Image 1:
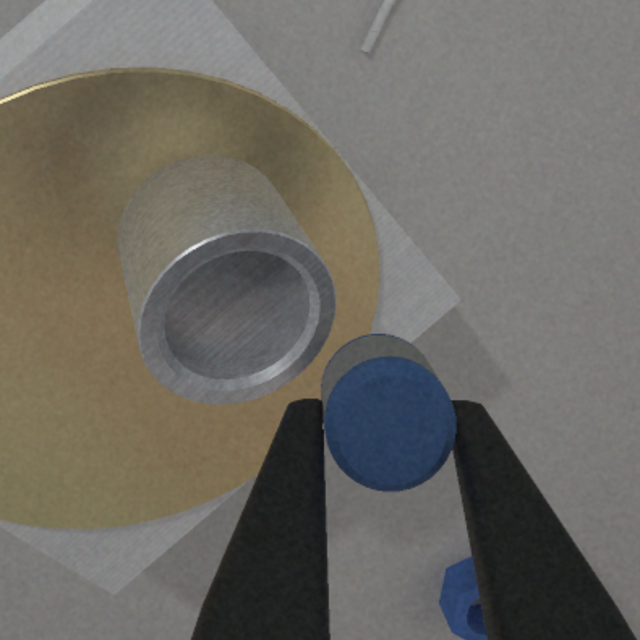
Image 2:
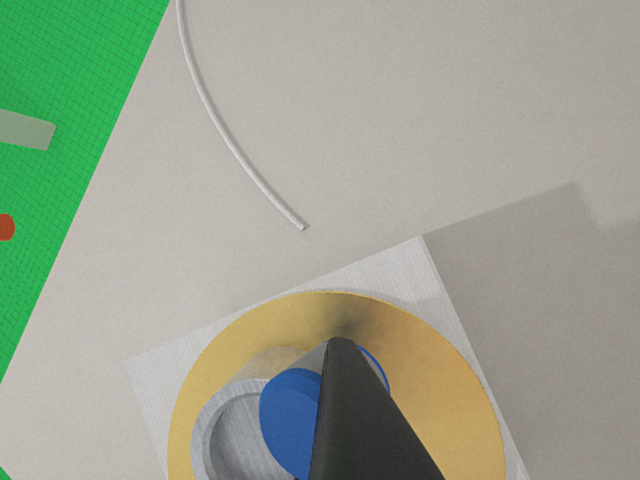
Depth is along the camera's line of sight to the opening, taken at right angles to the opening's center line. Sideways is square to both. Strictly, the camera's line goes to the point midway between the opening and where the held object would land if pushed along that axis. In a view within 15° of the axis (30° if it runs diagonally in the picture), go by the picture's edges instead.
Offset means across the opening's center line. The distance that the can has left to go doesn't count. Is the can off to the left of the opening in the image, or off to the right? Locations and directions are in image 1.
It's off to the right.
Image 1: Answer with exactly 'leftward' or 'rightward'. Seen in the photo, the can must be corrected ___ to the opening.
leftward
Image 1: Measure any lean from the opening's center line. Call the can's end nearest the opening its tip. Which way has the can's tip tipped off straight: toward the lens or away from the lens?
Away from the lens, by 27.0°.
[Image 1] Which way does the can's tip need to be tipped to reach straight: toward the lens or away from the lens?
Toward the lens, by 27.0°.
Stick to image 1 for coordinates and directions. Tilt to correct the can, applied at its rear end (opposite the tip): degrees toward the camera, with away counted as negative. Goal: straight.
-27.0°
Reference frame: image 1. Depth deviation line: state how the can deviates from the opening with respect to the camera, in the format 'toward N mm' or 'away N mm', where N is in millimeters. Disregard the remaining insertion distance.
away 26.9 mm
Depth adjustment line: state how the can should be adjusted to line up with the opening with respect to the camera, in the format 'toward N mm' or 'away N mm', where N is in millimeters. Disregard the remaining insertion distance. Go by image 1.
toward 26.9 mm
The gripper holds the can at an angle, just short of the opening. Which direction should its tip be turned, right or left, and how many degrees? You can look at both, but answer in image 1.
Left, 5.8 degrees
